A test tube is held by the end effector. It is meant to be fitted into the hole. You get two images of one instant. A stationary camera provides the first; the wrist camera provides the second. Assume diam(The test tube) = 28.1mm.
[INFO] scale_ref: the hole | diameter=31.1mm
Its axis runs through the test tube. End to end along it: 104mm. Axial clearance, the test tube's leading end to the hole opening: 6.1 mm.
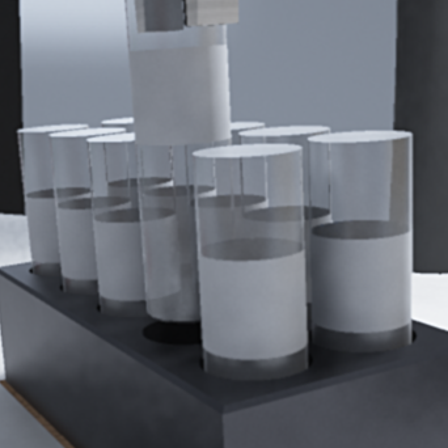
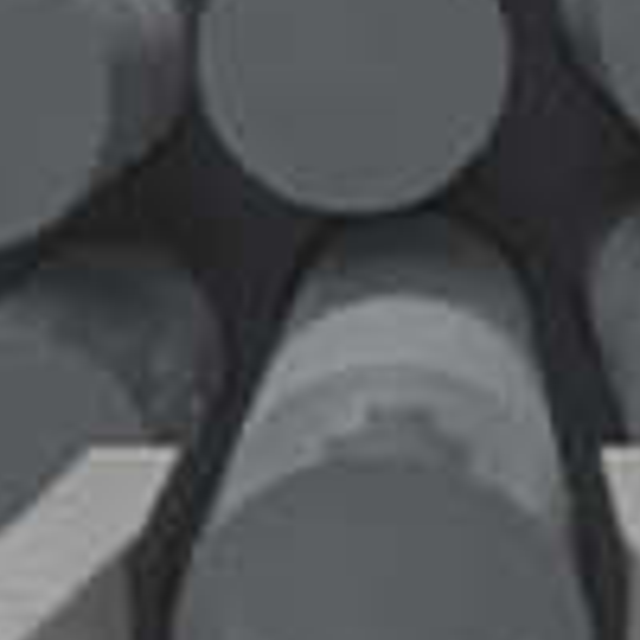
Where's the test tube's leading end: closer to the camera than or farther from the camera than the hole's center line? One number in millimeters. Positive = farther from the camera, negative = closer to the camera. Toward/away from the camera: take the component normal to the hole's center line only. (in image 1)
-1

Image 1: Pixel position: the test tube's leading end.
[192, 310]

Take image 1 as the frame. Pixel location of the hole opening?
[191, 329]

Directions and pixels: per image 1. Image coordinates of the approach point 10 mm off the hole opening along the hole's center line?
[190, 298]

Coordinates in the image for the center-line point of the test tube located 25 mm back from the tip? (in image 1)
[188, 230]

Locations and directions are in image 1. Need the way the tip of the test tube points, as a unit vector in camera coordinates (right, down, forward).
[0.07, 0.97, 0.24]

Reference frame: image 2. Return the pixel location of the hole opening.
[405, 320]

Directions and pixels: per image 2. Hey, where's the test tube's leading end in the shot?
[411, 328]

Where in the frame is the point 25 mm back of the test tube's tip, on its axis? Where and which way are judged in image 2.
[407, 377]

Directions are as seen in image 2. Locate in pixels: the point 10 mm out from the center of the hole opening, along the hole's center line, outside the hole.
[403, 337]

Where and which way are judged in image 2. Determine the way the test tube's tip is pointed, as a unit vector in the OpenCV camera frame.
[0.00, -0.21, 0.98]

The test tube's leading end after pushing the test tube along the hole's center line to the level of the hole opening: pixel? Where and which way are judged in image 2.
[412, 317]

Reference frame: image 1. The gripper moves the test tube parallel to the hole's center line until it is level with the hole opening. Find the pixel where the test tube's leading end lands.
[193, 329]
